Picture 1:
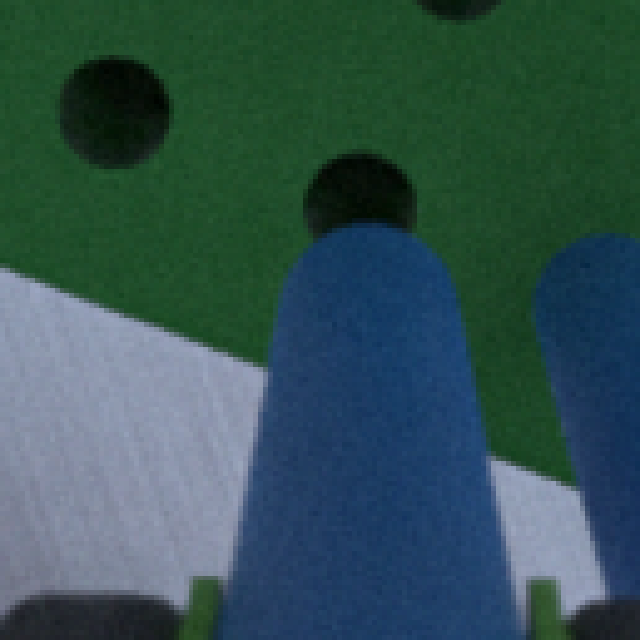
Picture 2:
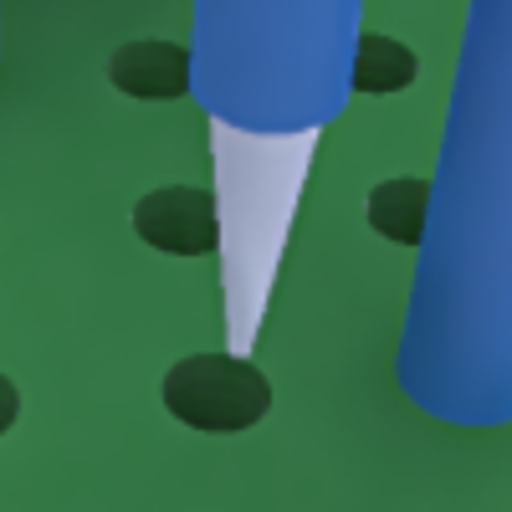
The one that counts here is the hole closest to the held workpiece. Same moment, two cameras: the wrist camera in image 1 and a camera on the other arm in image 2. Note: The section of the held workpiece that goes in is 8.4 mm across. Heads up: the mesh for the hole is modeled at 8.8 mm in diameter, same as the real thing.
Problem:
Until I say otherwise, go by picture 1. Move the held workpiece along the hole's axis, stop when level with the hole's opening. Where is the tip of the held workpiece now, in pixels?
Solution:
(368, 225)
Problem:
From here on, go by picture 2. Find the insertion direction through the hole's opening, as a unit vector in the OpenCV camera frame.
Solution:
[-0.03, 0.71, 0.71]
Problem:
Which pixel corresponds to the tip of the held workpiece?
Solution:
(239, 349)
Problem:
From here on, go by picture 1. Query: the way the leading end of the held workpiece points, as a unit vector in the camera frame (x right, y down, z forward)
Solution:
[0.02, -0.09, 1.00]
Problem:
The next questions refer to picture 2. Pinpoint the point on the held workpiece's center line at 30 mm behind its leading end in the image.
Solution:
(274, 37)
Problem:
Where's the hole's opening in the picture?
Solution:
(216, 392)
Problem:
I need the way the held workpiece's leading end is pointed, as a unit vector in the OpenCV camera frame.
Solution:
[-0.01, 0.73, 0.68]
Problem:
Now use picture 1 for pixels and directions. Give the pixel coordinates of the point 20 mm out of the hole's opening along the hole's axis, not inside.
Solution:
(357, 266)
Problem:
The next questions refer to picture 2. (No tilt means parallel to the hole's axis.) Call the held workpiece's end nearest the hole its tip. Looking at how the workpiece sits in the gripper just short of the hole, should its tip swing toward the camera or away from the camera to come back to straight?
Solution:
Its tip should swing 2° away from the camera.
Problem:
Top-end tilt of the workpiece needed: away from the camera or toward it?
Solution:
The top end needs tilting 2° toward the camera.
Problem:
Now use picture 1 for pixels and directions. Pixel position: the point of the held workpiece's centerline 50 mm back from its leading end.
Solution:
(369, 407)
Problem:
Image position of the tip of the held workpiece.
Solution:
(368, 242)
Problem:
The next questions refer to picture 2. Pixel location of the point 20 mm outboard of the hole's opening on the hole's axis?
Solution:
(240, 208)
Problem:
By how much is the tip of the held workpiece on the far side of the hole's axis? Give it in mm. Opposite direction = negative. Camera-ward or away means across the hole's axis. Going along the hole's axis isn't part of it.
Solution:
-0.7
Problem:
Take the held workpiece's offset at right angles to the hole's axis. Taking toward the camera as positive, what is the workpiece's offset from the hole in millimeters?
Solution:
0.7 mm
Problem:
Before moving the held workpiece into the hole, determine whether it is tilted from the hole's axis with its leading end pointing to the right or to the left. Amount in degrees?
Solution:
Right, 1 deg
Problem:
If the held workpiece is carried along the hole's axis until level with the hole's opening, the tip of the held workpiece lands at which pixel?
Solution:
(232, 401)
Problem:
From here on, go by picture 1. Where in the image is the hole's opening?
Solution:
(360, 208)
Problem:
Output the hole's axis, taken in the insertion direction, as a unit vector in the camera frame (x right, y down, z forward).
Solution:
[0.03, -0.13, 0.99]
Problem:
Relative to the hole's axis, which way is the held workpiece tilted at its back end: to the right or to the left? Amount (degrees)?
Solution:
0 deg
